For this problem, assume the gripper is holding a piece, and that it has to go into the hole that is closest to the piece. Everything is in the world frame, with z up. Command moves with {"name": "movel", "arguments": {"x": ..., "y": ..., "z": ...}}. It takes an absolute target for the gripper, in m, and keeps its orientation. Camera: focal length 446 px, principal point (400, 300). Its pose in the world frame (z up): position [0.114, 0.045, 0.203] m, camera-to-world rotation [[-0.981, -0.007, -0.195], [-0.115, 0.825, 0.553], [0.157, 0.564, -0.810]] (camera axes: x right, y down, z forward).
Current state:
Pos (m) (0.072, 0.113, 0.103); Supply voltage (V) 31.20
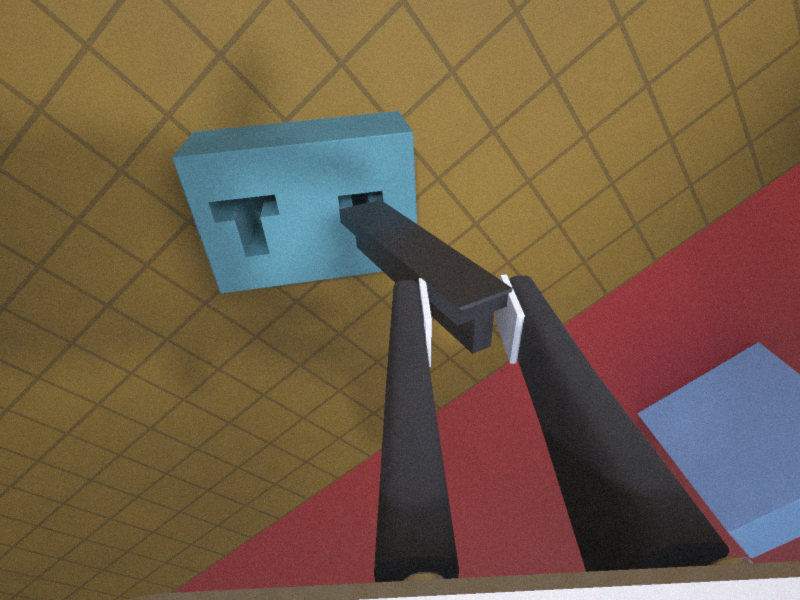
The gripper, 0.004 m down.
{"name": "movel", "arguments": {"x": 0.072, "y": 0.113, "z": 0.099}}
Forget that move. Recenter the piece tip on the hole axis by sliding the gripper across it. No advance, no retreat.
{"name": "movel", "arguments": {"x": 0.071, "y": 0.113, "z": 0.103}}
